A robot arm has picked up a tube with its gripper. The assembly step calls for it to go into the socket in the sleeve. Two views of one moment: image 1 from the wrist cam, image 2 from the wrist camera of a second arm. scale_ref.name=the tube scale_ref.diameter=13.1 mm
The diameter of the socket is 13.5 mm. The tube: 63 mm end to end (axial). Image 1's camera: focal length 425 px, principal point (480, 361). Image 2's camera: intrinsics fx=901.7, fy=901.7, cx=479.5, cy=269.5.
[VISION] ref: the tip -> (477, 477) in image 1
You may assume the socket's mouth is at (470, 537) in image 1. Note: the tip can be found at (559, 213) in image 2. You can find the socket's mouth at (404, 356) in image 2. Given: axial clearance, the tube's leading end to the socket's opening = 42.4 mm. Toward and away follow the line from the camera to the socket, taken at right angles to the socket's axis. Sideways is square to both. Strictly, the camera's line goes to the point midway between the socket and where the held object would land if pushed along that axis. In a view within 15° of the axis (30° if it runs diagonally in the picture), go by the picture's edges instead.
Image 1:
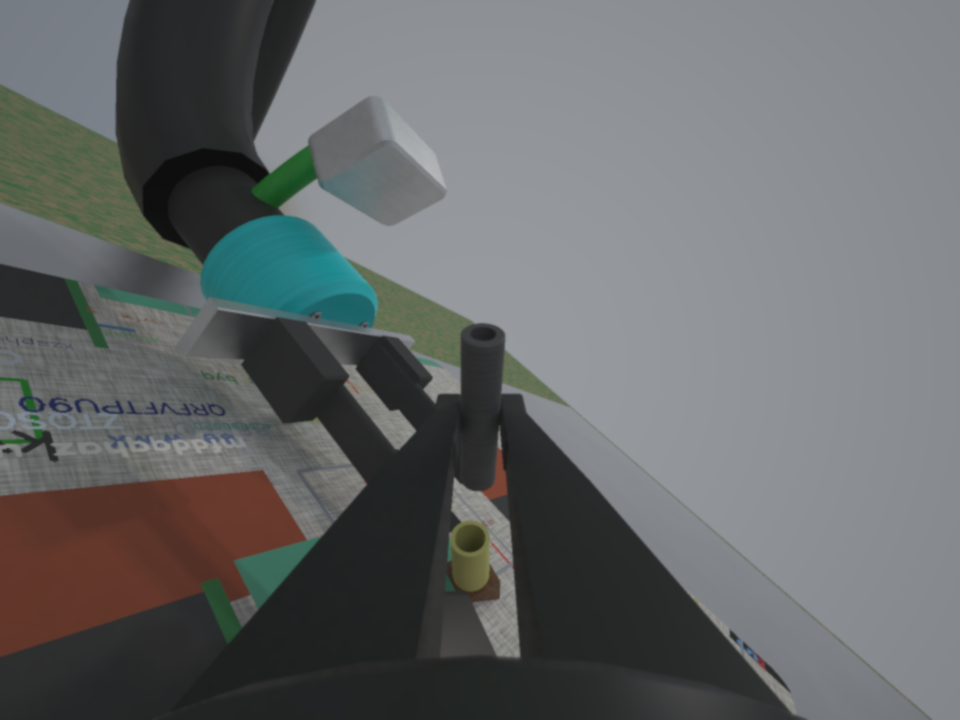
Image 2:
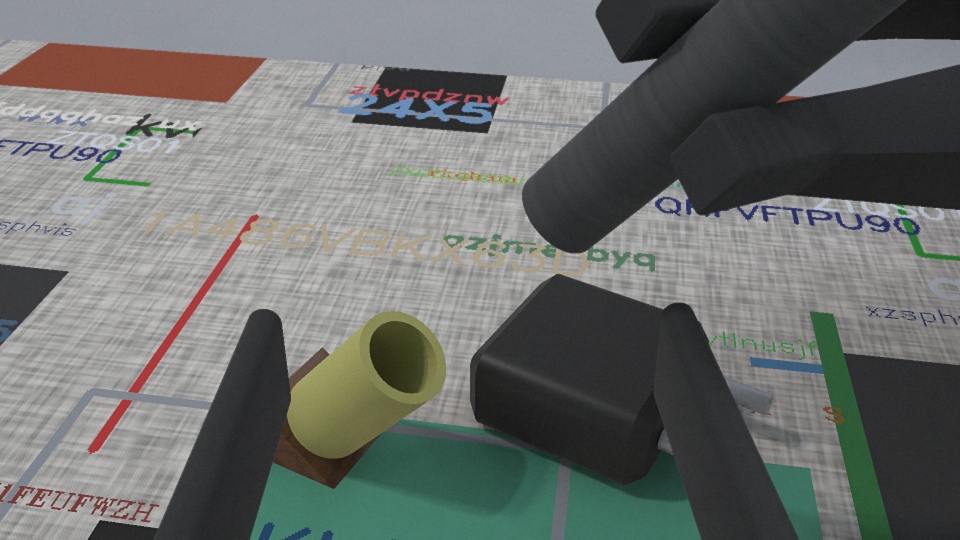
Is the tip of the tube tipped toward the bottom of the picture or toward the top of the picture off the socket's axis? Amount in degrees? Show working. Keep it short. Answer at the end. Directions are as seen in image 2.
Tip at (559, 213)
30 mm back along its center line: (714, 81)
If it were straight, that would be at (717, 86)
The difference has a component of 6.4 px toward the top of the picture
At about 8.37 px/mm, that's 6.4 / 8.37 = 0.8 mm
Its tail end leans asin(0.8 / 30) = 2° that way, so its tip points toward the bottom of the picture
Answer: 2° down

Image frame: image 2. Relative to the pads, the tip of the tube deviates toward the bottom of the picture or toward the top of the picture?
Down

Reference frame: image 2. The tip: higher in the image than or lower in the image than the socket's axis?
Higher
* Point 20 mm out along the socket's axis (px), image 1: (469, 509)
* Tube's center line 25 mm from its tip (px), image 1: (479, 428)
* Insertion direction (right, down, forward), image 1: [0.00, 0.82, 0.57]
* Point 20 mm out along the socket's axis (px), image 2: (469, 305)
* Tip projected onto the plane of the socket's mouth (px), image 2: (406, 336)
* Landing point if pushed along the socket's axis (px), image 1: (478, 542)
